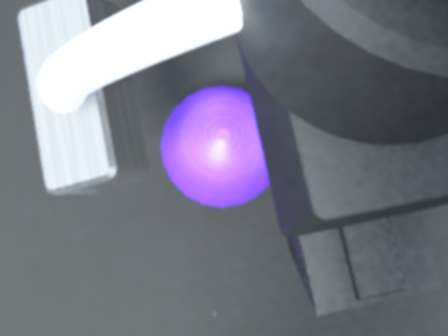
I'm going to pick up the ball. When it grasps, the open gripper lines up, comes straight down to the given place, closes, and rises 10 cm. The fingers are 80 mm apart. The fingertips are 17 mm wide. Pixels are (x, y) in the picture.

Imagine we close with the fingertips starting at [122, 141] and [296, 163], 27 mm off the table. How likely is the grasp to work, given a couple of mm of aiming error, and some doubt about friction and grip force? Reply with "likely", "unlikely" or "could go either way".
likely
